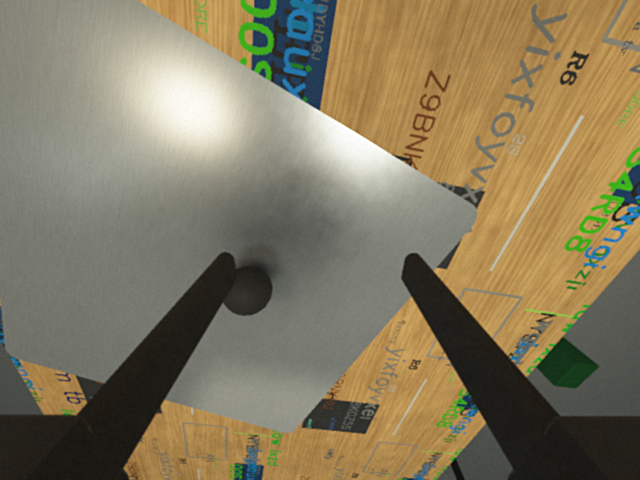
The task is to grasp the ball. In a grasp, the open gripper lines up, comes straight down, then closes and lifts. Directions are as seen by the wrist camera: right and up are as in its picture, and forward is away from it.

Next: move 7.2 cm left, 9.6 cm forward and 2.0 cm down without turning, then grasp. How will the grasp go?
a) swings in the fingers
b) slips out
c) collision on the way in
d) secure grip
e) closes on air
b

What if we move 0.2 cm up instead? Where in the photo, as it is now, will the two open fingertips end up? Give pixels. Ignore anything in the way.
(237, 263) and (402, 264)

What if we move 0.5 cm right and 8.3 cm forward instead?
(276, 255) and (373, 255)

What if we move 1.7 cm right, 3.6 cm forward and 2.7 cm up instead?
(280, 221) and (406, 222)

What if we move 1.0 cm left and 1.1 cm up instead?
(218, 245) and (383, 246)

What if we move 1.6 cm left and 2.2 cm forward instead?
(224, 261) and (363, 262)

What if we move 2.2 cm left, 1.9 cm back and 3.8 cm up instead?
(172, 187) and (369, 188)

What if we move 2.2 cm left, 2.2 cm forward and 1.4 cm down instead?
(215, 284) and (354, 285)

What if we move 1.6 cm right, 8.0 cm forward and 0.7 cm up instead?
(287, 247) and (386, 248)
